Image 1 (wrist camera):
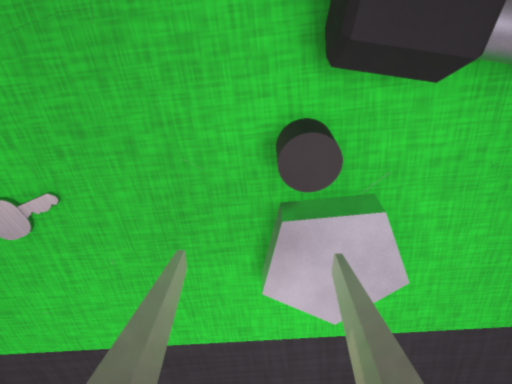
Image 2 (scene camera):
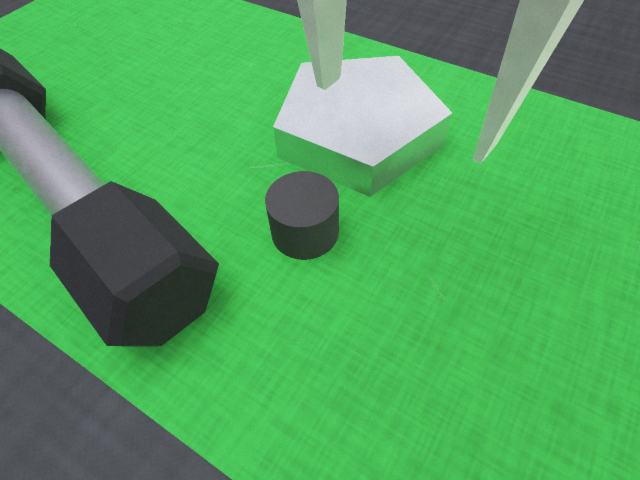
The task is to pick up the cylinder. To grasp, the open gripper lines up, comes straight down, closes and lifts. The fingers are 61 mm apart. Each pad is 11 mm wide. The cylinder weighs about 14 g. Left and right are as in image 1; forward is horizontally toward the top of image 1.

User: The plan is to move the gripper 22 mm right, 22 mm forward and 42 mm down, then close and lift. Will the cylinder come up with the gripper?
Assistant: Yes.

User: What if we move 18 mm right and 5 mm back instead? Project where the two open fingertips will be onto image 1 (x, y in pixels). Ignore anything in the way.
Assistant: [228, 268] and [373, 271]

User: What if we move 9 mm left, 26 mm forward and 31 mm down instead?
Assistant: [174, 169] and [306, 172]

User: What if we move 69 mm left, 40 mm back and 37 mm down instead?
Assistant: [87, 268] and [192, 271]

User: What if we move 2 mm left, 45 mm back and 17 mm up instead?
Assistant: [184, 364] and [324, 368]

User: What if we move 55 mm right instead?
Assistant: [317, 260] and [466, 263]

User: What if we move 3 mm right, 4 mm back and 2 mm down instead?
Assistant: [194, 263] and [337, 266]
